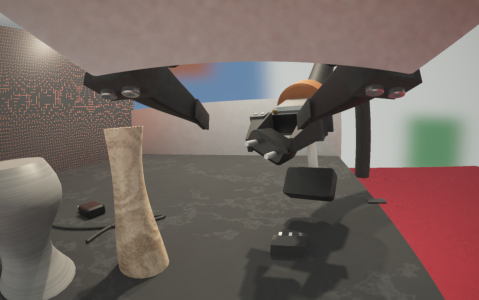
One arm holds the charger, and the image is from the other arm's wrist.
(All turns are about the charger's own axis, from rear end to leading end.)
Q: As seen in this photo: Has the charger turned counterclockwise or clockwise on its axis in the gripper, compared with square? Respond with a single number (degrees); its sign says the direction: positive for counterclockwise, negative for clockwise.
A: -31
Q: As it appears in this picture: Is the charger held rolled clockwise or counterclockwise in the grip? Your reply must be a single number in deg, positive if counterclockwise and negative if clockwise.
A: -31
